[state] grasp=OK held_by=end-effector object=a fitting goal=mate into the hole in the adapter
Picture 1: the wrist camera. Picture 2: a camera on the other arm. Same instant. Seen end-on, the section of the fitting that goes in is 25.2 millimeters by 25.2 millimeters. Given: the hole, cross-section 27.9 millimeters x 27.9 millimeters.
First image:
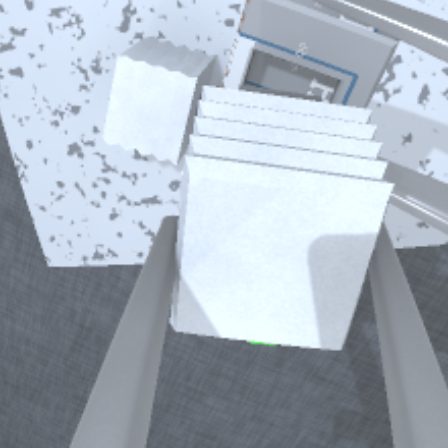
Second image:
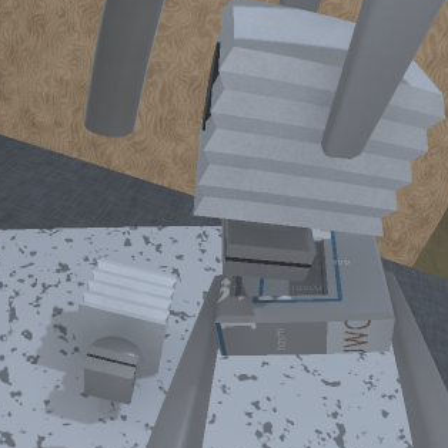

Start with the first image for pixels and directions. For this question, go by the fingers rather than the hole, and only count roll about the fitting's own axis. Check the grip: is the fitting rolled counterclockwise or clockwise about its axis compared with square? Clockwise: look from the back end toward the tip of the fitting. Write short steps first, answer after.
Across its tip, its midline runs from [236, 120] to [312, 130]
Square in the fingers, that would run from [236, 125] to [312, 126]
So it's rolled about 8° clockwise
Final answer: Clockwise

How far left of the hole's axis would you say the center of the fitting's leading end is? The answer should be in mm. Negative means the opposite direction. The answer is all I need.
0.4

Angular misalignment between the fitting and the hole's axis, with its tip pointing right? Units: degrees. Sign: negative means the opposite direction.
-8

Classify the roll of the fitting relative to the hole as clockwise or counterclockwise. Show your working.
Across its tip, its midline runs from [236, 120] to [312, 130]
Matched to the hole, that would run from [237, 115] to [310, 135]
So it's rolled about 8° counterclockwise
Final answer: Counterclockwise

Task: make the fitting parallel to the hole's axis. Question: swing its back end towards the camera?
No

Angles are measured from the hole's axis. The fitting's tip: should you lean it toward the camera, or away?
toward

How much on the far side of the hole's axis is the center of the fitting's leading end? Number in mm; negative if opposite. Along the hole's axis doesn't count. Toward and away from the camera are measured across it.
5.9

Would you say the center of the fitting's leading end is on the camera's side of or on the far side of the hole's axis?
Far side
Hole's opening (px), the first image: [284, 100]
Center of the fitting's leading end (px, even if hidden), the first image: [274, 125]
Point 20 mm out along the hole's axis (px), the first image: [270, 142]
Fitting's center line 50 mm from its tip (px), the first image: [273, 217]
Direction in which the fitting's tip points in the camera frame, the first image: [0.02, -0.51, 0.86]
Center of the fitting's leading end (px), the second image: [260, 249]
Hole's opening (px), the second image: [279, 264]
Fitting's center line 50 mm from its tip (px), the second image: [303, 112]
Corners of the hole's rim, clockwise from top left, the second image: [241, 241], [320, 239], [324, 292], [232, 294]
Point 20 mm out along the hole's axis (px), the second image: [276, 212]
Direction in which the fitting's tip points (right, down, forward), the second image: [-0.27, 0.69, 0.67]
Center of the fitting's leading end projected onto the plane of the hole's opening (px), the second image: [261, 264]
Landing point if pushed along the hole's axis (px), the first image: [278, 113]

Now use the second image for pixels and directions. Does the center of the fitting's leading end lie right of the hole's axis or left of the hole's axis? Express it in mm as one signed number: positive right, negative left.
-5.8
